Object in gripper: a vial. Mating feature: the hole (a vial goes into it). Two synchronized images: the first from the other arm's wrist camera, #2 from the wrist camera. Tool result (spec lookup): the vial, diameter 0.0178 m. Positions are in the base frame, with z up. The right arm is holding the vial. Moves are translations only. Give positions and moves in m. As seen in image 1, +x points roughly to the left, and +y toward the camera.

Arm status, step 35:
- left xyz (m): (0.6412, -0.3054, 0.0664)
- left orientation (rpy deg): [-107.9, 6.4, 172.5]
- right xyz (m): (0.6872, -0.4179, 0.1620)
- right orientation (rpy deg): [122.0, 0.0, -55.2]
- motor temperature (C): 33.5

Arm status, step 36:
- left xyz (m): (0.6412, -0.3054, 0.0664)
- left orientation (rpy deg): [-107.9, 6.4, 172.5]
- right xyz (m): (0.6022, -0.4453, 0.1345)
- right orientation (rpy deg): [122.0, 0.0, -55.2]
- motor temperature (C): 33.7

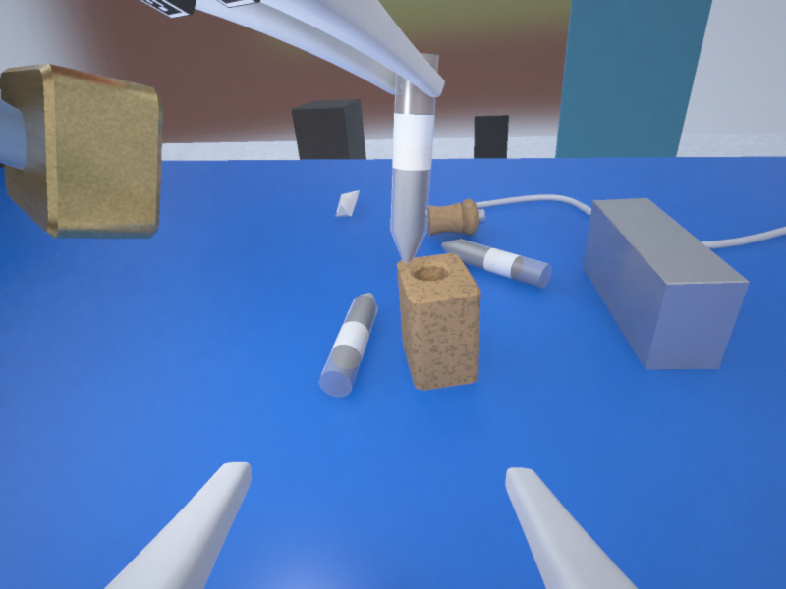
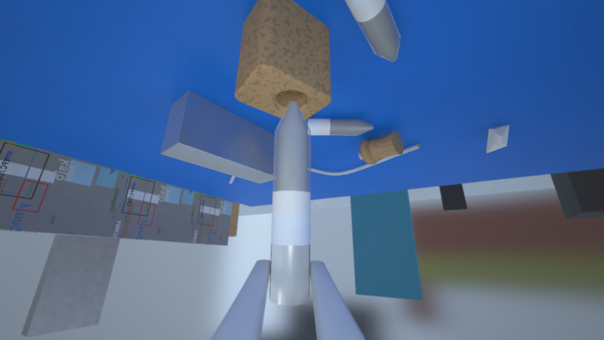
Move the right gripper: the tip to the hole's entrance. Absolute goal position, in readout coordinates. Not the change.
(0.5886, -0.4535, 0.1233)
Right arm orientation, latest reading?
[122.0, 0.0, -55.2]
